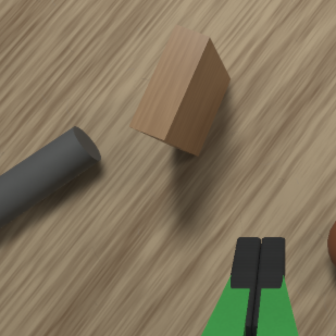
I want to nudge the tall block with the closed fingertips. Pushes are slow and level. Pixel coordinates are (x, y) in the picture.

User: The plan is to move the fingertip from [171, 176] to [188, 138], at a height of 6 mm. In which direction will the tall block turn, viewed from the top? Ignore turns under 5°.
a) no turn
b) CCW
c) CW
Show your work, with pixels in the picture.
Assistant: In the picture, it goes mostly up.
The center of mass is at [188, 98]. Projected to the push's height, it's at [200, 110].
The push's line passes through the center of mass.
Pushing up, through the center of mass, slides it with almost no turn.
Answer: a
